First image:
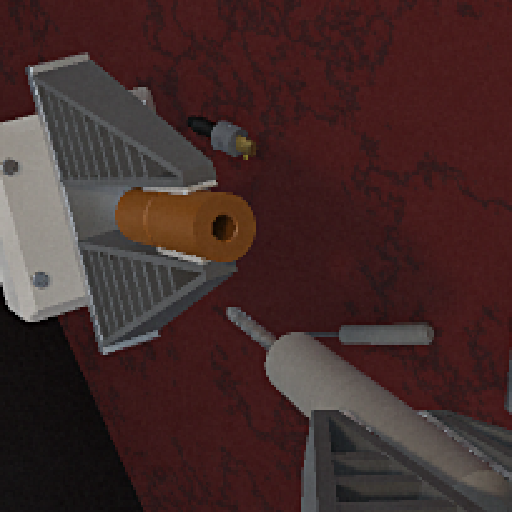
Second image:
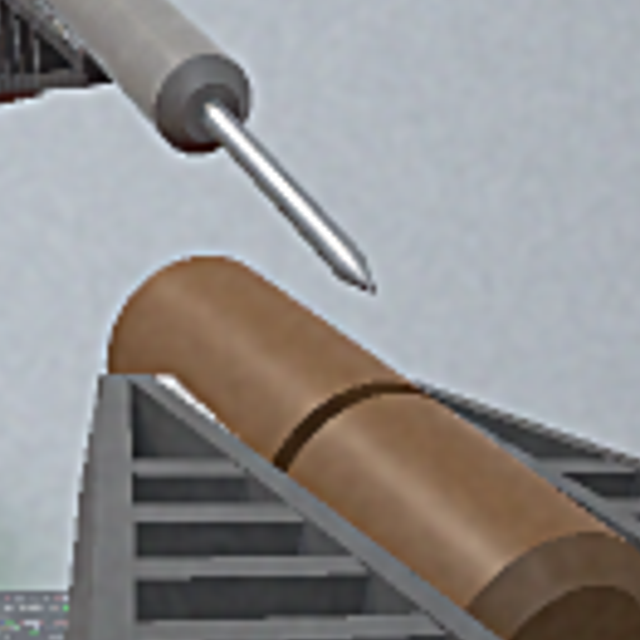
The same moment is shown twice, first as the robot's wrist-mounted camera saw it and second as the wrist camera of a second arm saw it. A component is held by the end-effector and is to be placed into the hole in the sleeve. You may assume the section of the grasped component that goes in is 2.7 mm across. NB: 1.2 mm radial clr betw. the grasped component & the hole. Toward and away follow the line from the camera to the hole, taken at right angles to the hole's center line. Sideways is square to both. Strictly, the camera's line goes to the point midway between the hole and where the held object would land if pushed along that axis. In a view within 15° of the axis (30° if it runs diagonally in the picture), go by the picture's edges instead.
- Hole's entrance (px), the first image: (225,228)
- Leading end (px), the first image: (228,308)
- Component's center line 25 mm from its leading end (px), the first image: (269,342)
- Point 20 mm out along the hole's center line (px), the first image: (274,236)
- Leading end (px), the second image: (373,290)
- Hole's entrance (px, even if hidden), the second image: (196,350)
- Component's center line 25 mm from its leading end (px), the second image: (252,157)
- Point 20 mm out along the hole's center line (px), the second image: (100,268)
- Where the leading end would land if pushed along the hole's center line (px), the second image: (388,300)
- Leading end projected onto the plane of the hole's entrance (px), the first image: (222,307)
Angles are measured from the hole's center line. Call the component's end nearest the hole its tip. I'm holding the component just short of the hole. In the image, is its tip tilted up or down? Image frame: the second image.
Down
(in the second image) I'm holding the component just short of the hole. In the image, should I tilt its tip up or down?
Up
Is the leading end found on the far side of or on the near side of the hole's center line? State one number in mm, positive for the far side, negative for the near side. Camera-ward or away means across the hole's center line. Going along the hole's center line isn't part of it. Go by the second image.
+11.3
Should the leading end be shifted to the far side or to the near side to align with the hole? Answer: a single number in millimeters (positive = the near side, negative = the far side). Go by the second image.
+11.3
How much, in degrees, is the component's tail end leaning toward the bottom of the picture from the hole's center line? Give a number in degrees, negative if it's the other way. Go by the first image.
+6
